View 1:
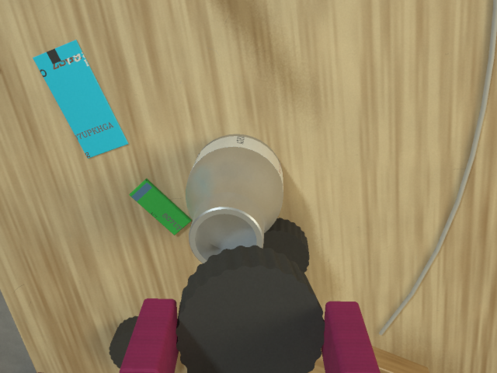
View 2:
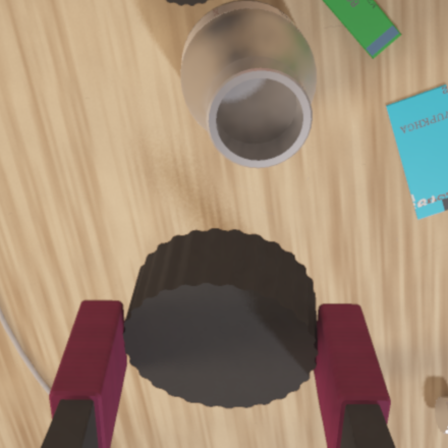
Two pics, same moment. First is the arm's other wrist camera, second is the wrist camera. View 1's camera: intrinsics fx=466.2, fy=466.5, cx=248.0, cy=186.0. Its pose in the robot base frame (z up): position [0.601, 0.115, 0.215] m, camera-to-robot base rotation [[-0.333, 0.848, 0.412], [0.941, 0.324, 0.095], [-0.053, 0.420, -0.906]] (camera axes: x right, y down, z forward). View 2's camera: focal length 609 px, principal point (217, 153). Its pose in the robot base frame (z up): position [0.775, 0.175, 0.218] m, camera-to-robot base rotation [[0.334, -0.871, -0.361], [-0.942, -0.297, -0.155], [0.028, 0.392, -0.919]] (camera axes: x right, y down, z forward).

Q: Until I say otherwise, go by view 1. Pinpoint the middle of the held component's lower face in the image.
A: (247, 308)
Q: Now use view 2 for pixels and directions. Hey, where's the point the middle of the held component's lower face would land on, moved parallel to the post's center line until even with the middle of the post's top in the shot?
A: (217, 171)
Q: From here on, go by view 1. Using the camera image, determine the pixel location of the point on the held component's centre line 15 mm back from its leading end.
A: (251, 334)
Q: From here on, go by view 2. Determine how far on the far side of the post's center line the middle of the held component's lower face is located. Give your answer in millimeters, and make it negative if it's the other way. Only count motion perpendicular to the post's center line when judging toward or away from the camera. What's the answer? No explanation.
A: +16
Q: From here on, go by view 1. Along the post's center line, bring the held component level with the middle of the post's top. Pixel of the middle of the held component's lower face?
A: (256, 207)
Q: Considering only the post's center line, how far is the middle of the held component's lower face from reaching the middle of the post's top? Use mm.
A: 70 mm
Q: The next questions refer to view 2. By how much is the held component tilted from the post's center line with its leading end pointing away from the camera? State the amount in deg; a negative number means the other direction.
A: -11
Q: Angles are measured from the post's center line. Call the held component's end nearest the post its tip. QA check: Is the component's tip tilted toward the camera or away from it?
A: The tip is tilted 11° toward the camera.
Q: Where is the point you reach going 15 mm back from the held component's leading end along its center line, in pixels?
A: (218, 347)
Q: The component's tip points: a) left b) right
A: b
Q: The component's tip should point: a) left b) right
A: a
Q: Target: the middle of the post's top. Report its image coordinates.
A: (259, 120)
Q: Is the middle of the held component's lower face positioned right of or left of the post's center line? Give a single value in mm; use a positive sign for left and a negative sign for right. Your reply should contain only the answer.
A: +17
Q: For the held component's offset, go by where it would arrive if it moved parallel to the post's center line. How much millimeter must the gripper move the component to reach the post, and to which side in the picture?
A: 17 mm to the right
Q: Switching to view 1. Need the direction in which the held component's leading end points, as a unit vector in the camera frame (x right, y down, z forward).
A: [-0.08, -0.22, 0.97]
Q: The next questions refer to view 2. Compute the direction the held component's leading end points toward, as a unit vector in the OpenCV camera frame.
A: [0.10, -0.58, 0.81]
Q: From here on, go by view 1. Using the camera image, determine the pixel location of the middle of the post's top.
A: (225, 241)
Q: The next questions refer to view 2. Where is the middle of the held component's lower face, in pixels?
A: (225, 294)
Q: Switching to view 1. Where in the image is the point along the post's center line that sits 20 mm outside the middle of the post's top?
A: (221, 265)
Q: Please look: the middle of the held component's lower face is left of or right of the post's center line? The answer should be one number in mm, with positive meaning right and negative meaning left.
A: +12
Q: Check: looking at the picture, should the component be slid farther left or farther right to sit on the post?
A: Farther left
